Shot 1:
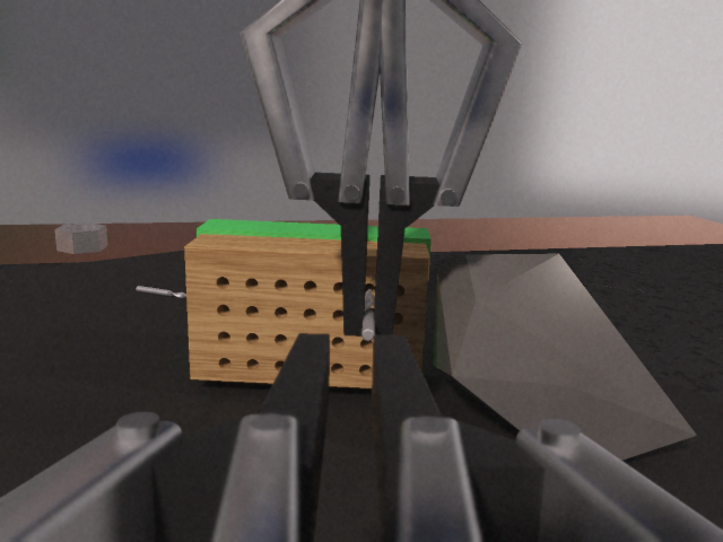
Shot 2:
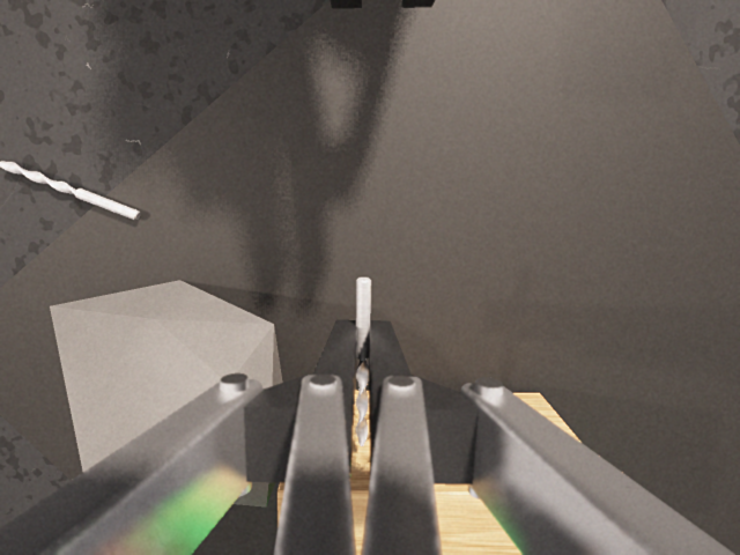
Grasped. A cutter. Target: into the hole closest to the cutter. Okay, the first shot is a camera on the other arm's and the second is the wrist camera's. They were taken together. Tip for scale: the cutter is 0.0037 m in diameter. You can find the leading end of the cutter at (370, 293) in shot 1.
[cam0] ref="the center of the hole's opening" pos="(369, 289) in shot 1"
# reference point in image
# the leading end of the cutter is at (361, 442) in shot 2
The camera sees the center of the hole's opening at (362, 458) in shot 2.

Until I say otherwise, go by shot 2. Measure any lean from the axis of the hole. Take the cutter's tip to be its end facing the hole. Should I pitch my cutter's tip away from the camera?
No.
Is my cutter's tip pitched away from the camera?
Yes.
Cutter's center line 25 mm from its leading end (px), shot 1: (369, 311)
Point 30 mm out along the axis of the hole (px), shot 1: (367, 316)
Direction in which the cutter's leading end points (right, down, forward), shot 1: [0.03, -0.21, 0.98]
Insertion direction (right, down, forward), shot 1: [0.03, -0.27, 0.96]
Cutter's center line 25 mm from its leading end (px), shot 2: (362, 367)
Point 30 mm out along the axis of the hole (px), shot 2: (364, 366)
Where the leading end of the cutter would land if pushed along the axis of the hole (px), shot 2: (361, 459)
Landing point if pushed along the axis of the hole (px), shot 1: (370, 289)
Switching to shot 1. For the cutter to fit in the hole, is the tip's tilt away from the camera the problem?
Yes
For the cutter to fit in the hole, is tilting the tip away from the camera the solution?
No
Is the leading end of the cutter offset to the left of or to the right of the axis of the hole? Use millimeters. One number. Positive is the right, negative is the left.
+1
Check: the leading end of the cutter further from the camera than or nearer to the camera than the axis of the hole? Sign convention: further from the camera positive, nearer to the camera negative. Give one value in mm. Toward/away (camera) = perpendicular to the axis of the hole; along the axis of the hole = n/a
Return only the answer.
0
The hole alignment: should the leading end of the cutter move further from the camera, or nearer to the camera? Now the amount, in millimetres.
0 mm
